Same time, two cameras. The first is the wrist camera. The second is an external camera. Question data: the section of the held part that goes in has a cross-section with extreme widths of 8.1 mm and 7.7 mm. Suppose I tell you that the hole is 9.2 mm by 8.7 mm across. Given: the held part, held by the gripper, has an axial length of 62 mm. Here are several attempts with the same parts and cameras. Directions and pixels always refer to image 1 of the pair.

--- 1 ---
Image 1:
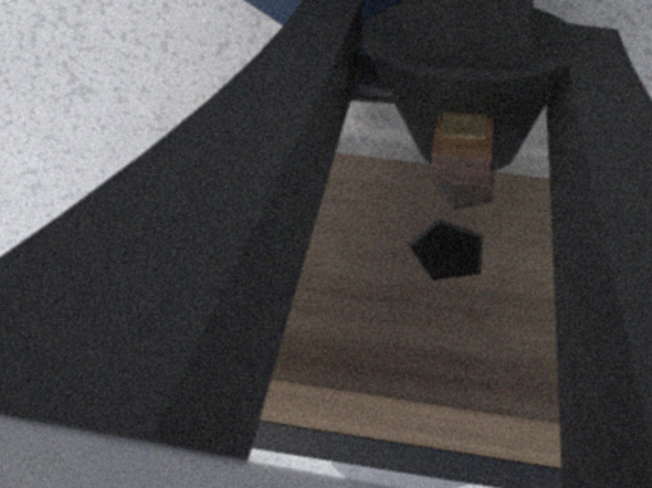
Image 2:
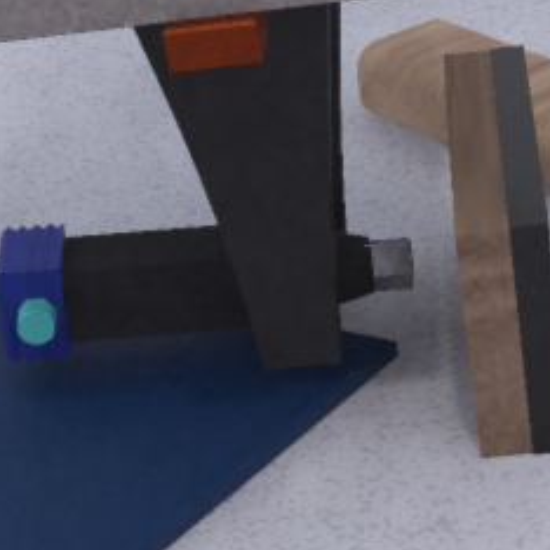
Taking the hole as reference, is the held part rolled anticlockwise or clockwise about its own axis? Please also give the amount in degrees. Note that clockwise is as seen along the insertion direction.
0 degrees
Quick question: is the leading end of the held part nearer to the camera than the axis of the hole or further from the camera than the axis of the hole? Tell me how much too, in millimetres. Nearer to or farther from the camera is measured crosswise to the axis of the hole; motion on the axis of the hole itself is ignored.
further, 3 mm
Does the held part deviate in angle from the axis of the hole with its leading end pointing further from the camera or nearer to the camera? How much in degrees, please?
further, 4 degrees
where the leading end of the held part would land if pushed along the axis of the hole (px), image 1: (461, 231)
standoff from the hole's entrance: 8 mm

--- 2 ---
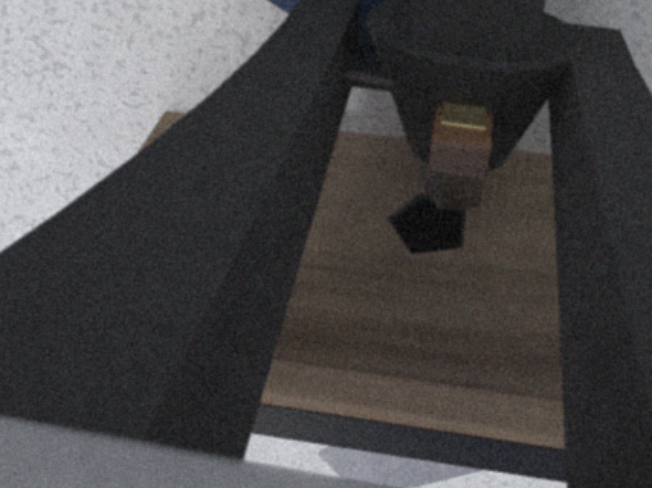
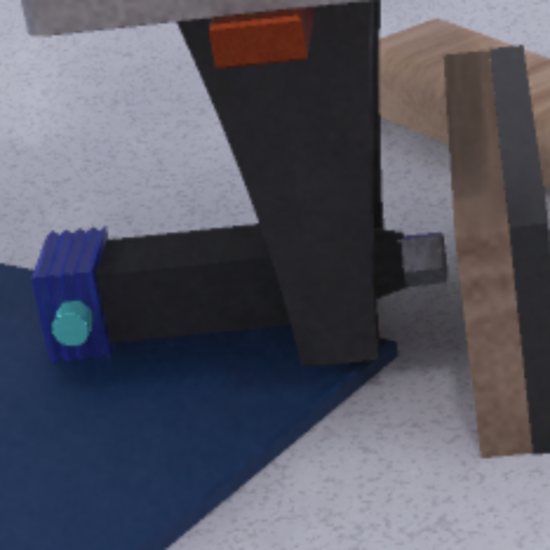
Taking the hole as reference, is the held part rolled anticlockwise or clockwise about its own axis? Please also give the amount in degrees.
0 degrees
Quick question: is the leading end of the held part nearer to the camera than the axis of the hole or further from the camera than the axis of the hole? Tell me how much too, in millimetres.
further, 3 mm
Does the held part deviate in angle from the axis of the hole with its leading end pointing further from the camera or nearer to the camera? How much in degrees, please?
nearer, 1 degree
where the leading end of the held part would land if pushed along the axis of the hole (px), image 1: (451, 206)
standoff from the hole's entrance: 3 mm

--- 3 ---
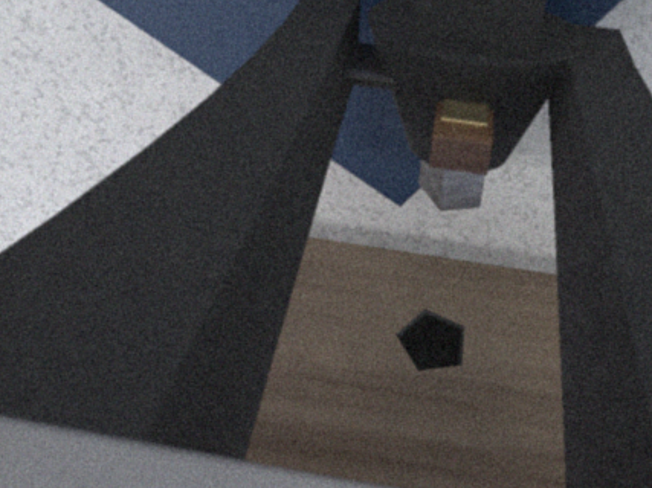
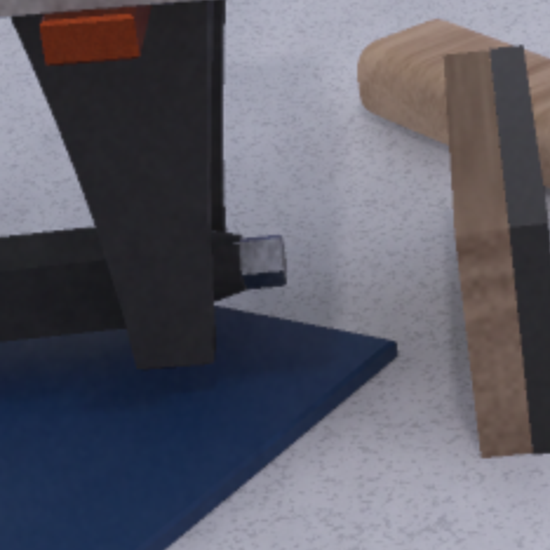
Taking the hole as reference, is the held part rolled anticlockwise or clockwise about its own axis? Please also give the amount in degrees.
0 degrees
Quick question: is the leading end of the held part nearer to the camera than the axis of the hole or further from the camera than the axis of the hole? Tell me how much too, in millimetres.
0 mm
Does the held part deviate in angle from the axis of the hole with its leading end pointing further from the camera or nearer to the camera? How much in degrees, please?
0 degrees
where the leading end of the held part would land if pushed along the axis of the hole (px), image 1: (432, 342)
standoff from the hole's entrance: 27 mm

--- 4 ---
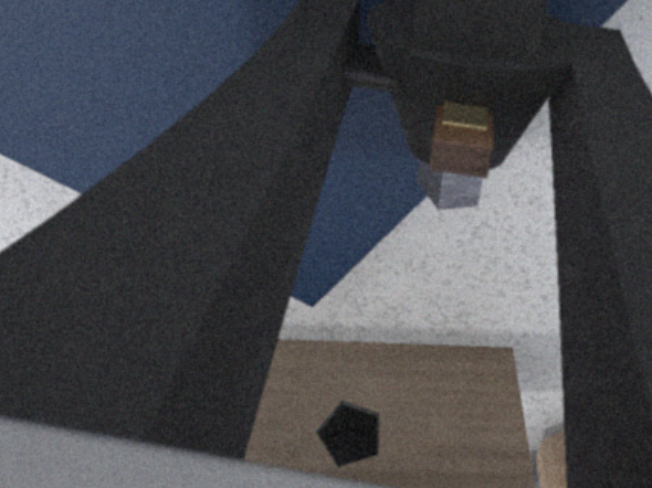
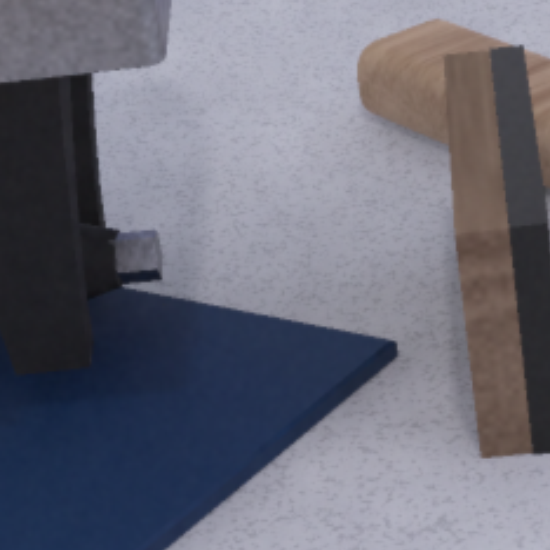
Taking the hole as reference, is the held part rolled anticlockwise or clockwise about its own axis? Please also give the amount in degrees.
clockwise, 7 degrees
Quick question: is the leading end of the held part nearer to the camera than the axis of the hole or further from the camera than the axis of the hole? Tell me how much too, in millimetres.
further, 2 mm
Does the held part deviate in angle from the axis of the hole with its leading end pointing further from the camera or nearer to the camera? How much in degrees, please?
0 degrees
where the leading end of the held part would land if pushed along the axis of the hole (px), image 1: (418, 425)
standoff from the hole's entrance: 48 mm

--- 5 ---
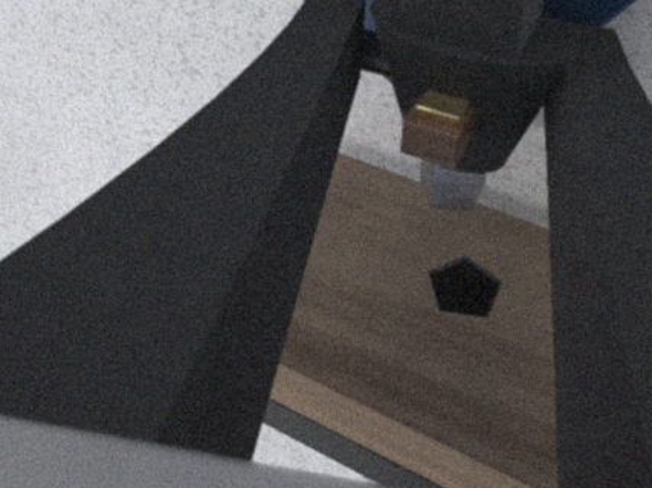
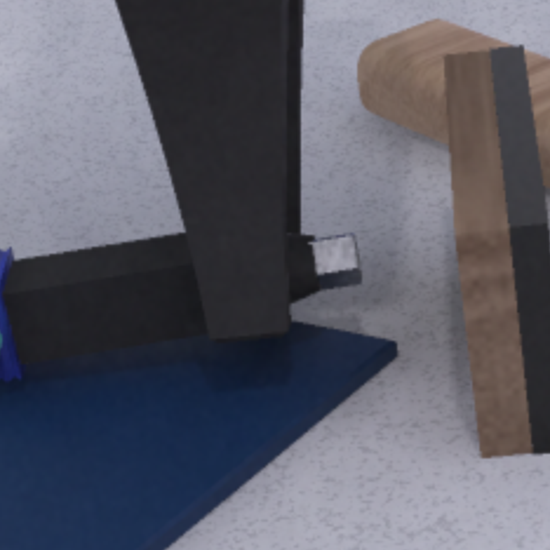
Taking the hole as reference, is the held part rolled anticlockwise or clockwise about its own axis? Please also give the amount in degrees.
anticlockwise, 2 degrees
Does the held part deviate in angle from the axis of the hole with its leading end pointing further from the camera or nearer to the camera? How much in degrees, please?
nearer, 3 degrees
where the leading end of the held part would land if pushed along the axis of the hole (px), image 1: (439, 282)
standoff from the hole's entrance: 16 mm

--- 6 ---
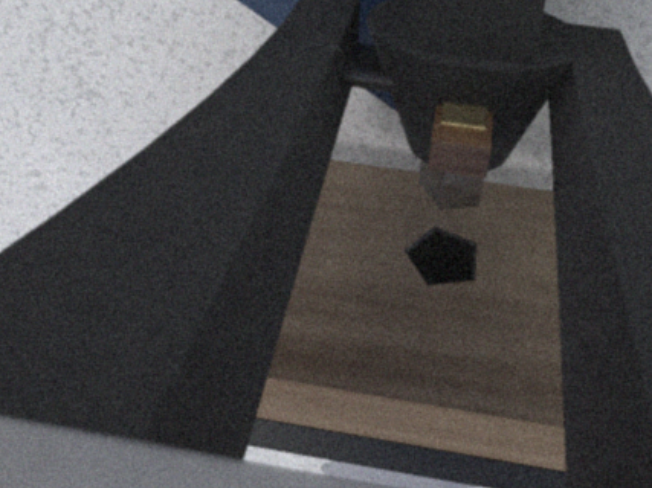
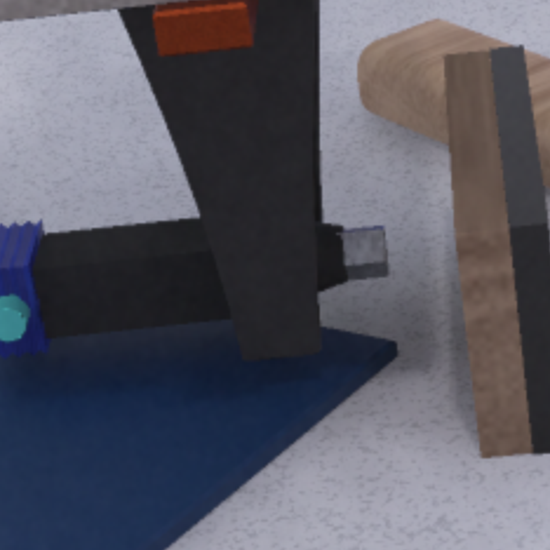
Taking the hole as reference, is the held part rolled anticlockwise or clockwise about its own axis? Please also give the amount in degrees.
0 degrees
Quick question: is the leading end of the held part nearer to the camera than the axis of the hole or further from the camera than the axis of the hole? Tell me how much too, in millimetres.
0 mm
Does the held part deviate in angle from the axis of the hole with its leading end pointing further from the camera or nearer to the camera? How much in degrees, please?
0 degrees
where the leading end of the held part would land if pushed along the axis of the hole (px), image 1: (443, 256)
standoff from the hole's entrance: 12 mm
